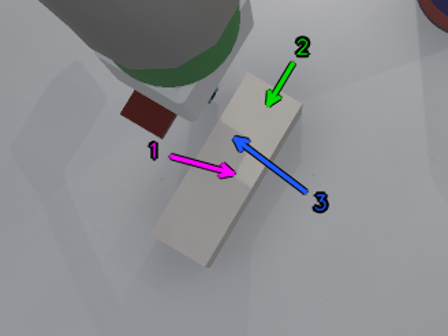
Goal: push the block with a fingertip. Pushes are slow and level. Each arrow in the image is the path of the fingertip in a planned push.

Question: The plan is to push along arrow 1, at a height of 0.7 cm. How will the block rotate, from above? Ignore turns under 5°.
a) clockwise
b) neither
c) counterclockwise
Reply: b
